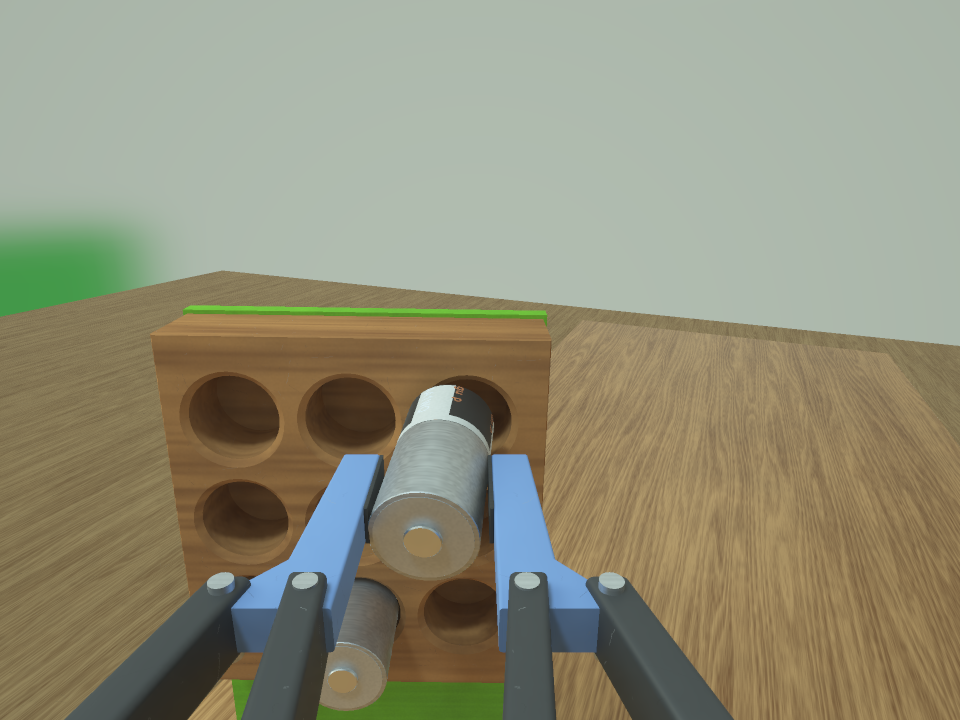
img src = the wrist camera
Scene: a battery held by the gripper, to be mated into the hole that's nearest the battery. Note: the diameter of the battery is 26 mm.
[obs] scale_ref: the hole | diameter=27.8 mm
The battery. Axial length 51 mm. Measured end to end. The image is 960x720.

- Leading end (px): [450, 422]
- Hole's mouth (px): [466, 424]
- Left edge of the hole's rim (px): [421, 421]
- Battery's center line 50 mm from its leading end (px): [423, 538]
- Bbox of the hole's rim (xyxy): [421, 381, 511, 464]
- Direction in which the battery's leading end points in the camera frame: [0.09, -0.43, 0.90]
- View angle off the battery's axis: 32.5 deg
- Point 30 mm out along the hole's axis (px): [464, 471]
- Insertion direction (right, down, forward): [0.00, -0.31, 0.95]
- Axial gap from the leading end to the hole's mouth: 3.4 mm
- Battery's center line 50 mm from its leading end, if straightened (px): [442, 514]
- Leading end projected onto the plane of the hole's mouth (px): [451, 418]

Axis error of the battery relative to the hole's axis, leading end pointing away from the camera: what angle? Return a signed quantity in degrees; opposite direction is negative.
-8.1

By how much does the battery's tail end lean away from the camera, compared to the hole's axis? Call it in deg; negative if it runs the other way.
8.1

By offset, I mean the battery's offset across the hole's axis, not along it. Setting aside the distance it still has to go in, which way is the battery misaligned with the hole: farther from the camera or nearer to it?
Nearer

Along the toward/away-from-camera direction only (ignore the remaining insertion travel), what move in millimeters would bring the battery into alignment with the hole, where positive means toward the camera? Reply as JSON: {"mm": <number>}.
{"mm": -1.7}

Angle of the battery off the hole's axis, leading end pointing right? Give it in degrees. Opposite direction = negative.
4.5

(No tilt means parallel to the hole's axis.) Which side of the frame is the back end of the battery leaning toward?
Left
